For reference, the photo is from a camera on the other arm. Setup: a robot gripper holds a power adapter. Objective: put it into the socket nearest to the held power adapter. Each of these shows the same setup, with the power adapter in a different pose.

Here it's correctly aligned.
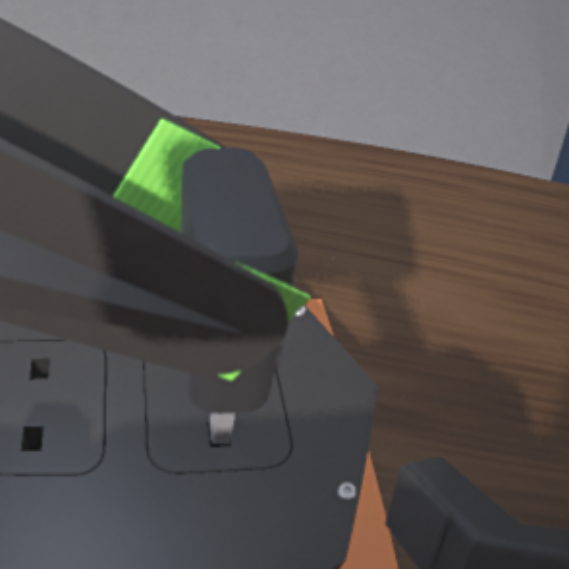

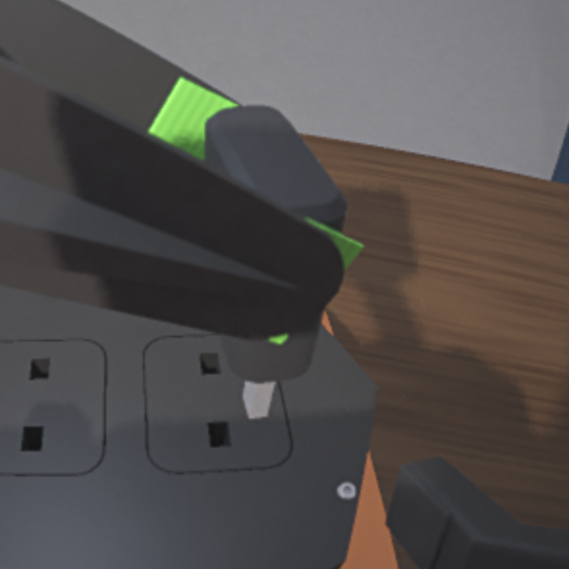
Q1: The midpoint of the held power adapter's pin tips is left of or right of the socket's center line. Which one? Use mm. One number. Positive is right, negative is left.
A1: +5.7

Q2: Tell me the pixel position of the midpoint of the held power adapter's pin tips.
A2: [242, 370]

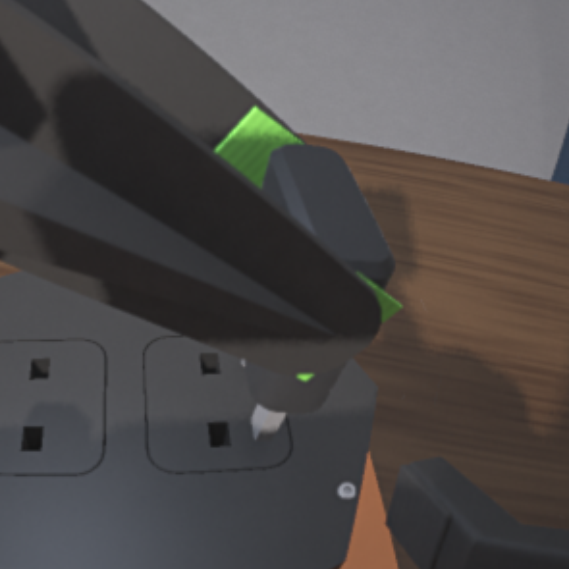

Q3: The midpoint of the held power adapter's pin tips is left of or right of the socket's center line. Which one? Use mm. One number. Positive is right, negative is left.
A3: +9.4

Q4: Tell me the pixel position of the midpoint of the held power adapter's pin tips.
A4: [254, 392]

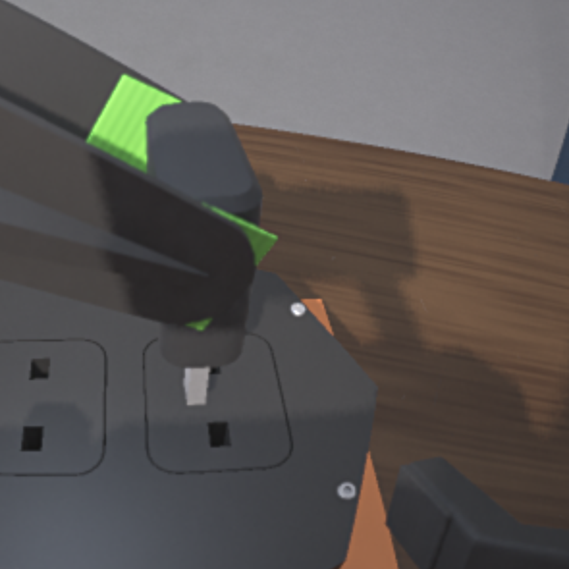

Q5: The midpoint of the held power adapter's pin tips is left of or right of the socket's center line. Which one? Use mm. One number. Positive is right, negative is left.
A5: -7.3

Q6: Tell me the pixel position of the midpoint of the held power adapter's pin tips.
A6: [188, 359]

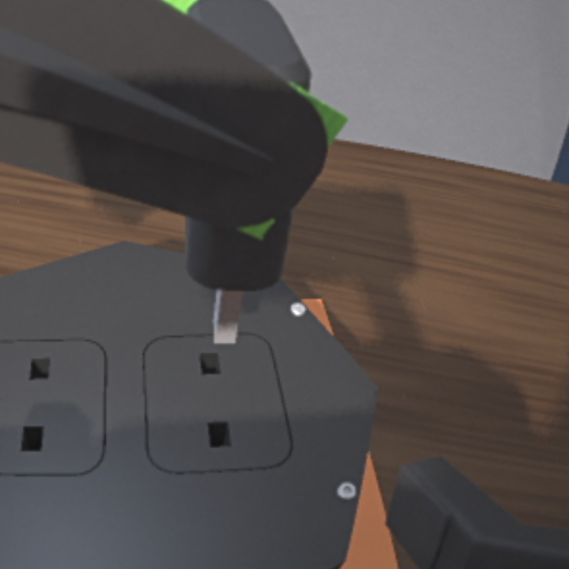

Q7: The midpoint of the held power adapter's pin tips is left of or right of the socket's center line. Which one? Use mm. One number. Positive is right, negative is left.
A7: -1.2

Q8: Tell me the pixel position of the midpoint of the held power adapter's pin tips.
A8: [221, 295]

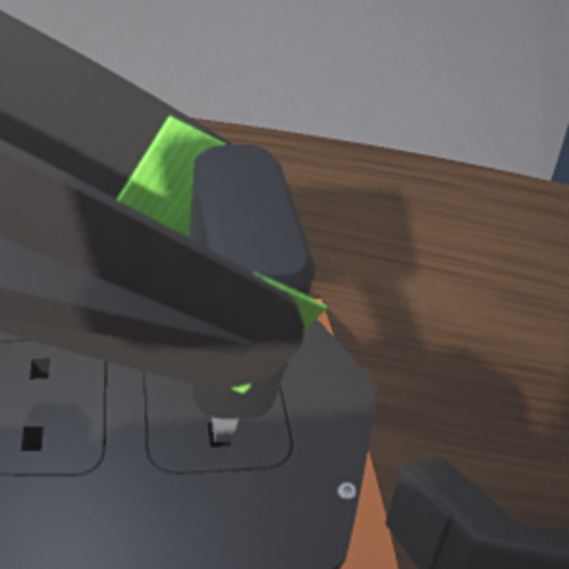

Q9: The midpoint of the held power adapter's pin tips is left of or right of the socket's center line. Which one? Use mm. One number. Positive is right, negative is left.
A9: +0.4

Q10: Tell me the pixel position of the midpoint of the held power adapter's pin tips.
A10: [217, 391]

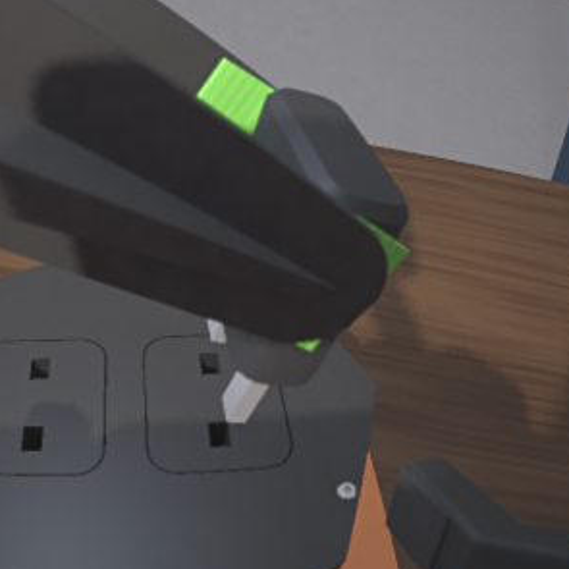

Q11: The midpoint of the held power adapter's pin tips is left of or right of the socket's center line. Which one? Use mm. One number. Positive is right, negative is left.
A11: +1.4

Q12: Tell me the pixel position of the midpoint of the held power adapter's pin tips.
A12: [224, 370]

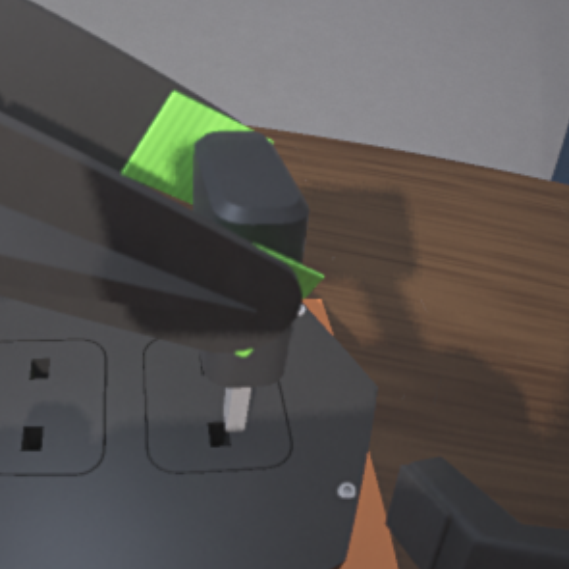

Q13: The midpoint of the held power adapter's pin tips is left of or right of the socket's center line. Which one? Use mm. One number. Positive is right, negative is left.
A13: +2.8

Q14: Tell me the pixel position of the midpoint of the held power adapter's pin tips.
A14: [227, 388]
